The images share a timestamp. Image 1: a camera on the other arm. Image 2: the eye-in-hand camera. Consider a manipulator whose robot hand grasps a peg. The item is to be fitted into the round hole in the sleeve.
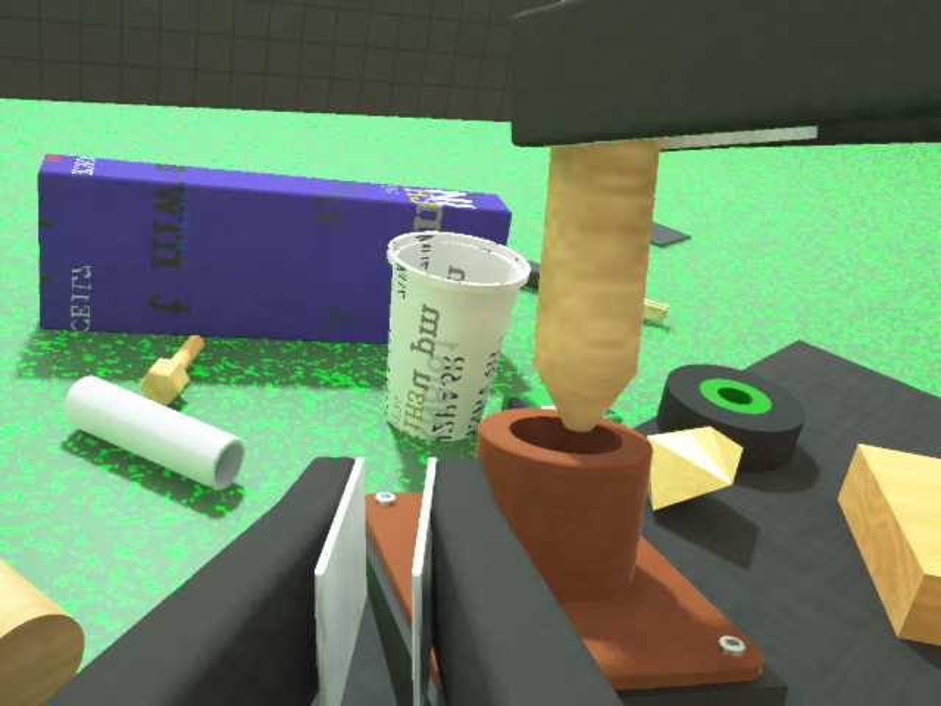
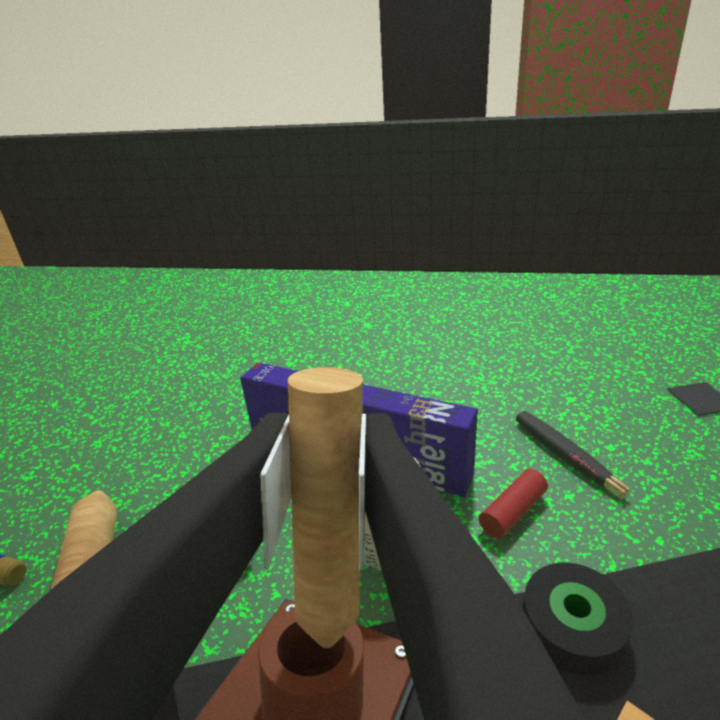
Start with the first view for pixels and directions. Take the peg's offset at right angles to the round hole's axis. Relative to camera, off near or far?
Far
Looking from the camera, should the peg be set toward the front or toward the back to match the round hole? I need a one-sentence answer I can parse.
It should be set toward the front.
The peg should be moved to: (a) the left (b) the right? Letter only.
a
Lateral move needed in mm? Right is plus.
-2.3 mm
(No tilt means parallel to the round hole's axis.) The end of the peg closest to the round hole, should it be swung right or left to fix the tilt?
It should be swung left.
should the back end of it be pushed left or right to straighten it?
right
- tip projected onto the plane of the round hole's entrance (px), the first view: (578, 429)
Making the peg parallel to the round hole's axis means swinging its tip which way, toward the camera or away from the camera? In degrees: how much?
2° away
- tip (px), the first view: (578, 427)
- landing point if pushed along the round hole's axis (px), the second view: (327, 642)
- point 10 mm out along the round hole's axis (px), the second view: (310, 621)
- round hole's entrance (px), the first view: (565, 434)
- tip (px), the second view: (327, 641)
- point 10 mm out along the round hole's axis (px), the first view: (572, 383)
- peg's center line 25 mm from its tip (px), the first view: (590, 299)
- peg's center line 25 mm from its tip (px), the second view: (326, 575)
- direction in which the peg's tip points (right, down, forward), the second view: [-0.02, 0.95, 0.31]
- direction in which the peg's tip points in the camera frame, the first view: [-0.07, 0.98, 0.19]
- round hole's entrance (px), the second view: (311, 645)
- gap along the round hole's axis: 0.3 mm
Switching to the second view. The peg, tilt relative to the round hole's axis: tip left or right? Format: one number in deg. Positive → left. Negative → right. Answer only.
0
